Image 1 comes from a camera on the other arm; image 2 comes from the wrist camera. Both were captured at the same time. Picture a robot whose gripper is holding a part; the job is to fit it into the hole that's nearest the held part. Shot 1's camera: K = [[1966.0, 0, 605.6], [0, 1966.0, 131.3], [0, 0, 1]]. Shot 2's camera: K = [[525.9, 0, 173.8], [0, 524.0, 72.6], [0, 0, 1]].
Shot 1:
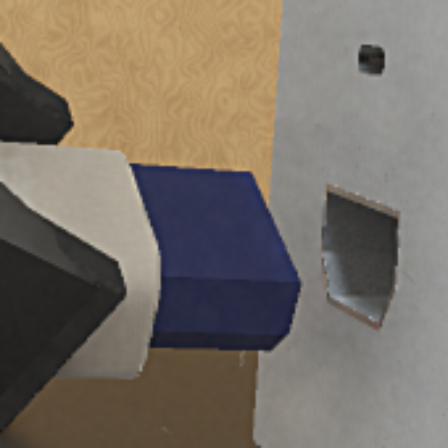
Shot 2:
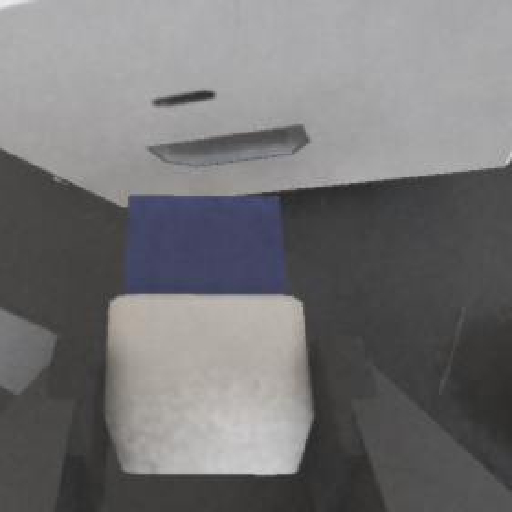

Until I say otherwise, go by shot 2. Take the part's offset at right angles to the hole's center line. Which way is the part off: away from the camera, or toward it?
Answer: away
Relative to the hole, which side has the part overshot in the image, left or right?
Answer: Left
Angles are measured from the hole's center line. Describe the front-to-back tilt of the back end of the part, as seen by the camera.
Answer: Leaning toward the camera
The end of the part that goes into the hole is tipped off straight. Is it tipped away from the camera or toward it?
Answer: away
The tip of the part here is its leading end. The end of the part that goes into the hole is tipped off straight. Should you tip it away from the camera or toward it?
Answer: toward
